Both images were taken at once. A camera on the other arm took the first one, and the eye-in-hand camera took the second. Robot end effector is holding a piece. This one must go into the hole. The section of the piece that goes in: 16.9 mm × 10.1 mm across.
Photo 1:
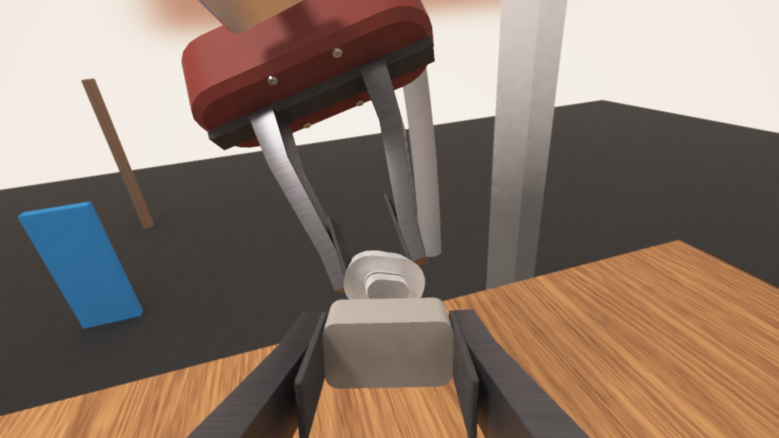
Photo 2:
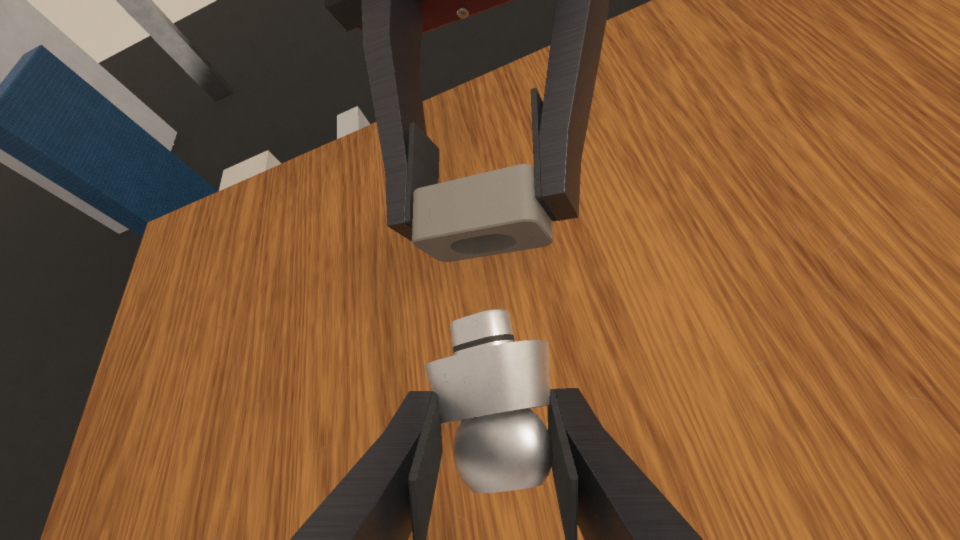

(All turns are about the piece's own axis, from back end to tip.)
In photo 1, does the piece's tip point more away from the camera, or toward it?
toward
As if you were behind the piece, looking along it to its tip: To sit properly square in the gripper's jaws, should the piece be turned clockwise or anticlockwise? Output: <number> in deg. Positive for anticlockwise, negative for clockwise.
-30
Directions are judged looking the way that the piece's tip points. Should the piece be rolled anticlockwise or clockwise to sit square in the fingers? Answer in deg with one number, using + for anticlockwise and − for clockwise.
-30
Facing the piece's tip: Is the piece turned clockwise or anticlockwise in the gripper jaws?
clockwise
